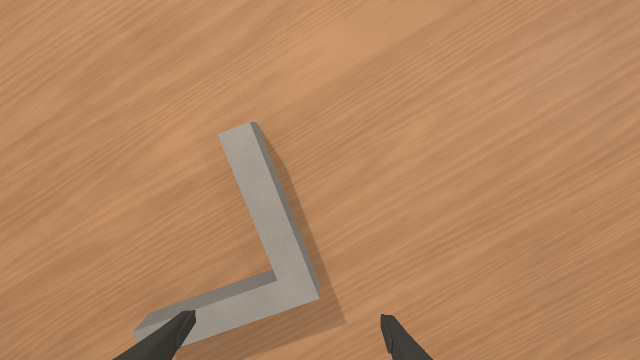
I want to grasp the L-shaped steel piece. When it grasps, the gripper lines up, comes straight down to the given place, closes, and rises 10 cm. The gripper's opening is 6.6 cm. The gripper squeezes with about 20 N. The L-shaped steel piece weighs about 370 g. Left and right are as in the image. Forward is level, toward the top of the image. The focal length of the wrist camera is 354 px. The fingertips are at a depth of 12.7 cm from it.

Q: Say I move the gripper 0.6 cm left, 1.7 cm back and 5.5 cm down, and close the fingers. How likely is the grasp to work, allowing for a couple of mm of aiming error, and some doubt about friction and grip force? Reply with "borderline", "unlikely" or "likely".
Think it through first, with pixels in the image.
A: Open fingertips: (221, 291) and (349, 293)
Their height above the table: 0.7 cm
Way in: a finger hits the L-shaped steel piece at (214, 306).
Answer: unlikely
